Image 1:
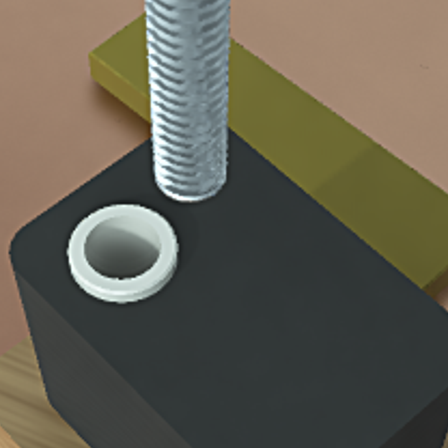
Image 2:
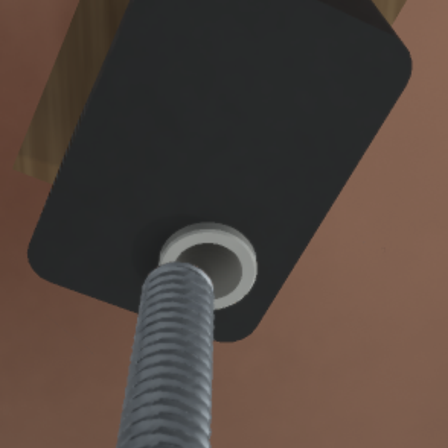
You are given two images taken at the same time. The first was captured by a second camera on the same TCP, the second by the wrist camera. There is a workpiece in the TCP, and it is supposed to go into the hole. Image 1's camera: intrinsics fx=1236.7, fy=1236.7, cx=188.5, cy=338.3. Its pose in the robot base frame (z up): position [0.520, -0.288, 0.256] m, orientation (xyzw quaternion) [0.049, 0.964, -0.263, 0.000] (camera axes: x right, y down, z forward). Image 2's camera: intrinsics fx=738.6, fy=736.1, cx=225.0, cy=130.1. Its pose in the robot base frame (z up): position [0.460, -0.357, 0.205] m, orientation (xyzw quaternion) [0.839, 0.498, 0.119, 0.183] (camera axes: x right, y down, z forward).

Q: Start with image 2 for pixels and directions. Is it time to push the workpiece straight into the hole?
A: No. Shift the workpiece 4.3 mm right and 9.6 mm to the far side. Then push it straight in.
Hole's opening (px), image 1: (122, 247)
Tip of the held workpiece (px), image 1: (190, 175)
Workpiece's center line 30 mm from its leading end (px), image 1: (187, 11)
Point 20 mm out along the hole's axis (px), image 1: (111, 162)
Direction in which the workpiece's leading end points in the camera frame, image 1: [0.01, 0.52, 0.86]
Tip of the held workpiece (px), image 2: (178, 289)
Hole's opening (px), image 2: (207, 272)
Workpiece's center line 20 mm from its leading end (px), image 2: (168, 396)
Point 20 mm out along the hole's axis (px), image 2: (207, 357)
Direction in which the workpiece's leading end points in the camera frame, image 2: [0.00, -0.41, 0.91]
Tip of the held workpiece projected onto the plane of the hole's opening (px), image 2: (182, 222)
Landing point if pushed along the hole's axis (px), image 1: (193, 247)
